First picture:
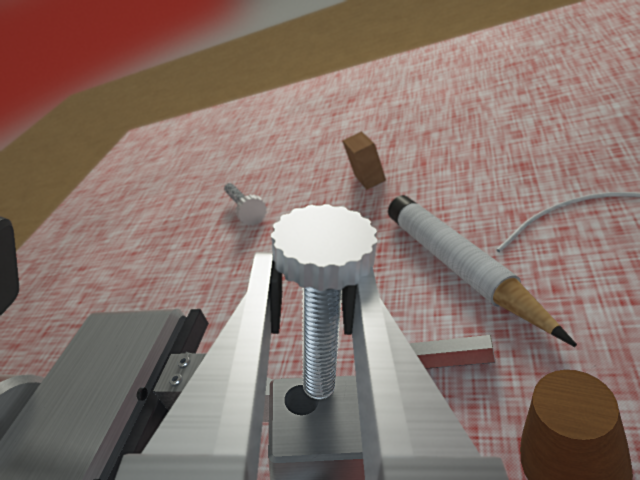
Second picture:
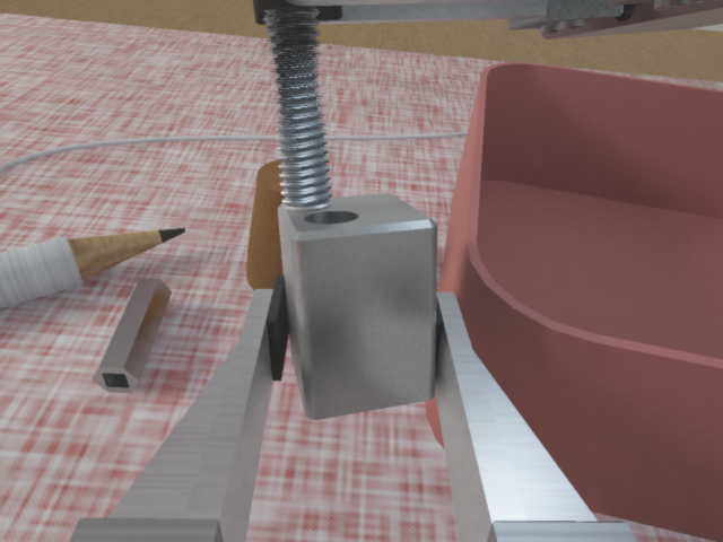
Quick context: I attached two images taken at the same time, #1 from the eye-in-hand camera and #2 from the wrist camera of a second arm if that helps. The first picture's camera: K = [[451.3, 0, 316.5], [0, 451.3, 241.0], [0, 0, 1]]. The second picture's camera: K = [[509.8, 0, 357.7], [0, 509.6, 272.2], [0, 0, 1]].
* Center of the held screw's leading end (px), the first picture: (318, 386)
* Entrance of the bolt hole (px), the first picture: (301, 399)
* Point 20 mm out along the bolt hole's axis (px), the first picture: (302, 356)
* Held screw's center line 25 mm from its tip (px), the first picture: (321, 328)
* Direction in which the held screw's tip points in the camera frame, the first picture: [-0.02, 0.81, 0.59]
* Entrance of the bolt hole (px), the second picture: (331, 217)
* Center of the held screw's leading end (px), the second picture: (308, 206)
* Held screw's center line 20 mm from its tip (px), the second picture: (298, 96)
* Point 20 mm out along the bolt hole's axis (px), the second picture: (325, 104)
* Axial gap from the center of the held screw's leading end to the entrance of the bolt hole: 0.13 cm
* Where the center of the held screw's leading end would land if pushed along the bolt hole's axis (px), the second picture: (308, 212)
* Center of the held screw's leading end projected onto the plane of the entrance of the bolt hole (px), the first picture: (318, 388)

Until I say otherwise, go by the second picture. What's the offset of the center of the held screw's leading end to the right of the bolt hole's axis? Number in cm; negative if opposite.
-0.43

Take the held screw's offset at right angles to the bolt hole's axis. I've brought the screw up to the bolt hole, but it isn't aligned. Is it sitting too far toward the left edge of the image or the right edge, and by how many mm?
The left edge, 4.3 mm

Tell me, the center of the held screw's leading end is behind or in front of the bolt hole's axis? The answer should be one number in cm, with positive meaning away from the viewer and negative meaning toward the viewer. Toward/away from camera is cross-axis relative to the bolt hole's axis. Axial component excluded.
0.48

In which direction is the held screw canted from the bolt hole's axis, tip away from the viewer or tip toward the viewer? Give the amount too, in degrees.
1° away
